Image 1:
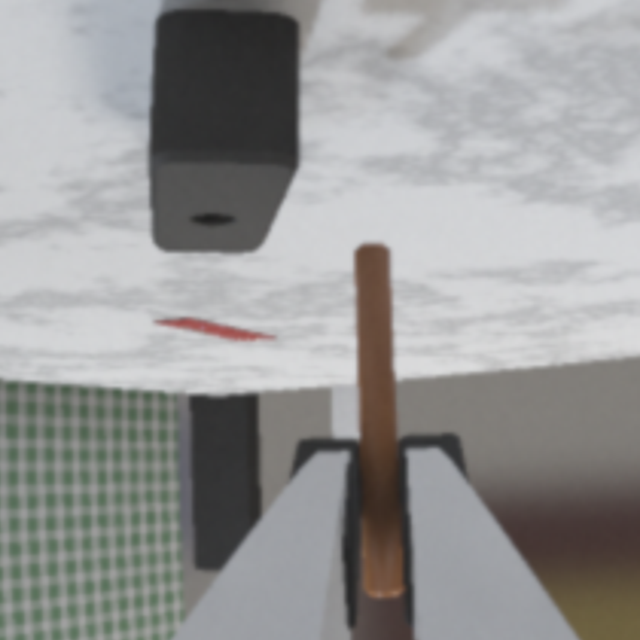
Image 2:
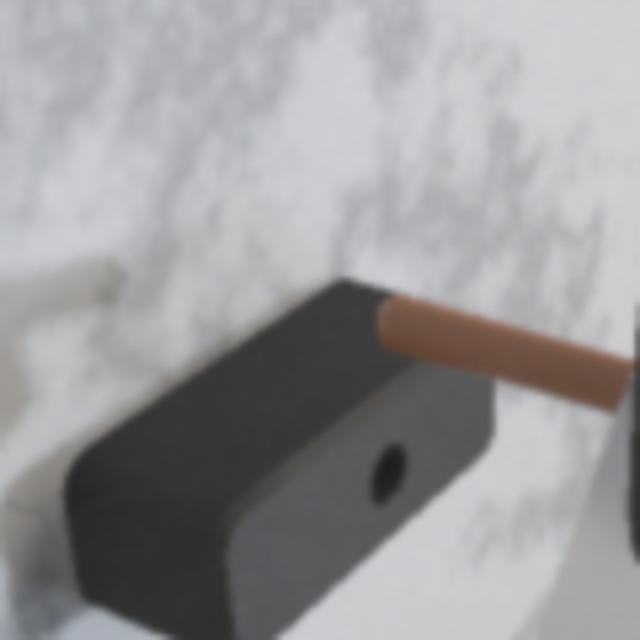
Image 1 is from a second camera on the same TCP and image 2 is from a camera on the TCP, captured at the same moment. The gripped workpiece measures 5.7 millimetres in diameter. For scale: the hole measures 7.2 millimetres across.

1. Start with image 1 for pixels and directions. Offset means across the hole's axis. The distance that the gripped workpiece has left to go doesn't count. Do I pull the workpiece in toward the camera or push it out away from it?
Push it out away from the camera, 3.2 mm.
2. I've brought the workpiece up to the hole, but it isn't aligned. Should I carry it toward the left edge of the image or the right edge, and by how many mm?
The left edge, 24.4 mm
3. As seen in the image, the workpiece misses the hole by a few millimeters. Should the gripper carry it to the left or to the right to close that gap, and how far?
To the left, 24.4 mm
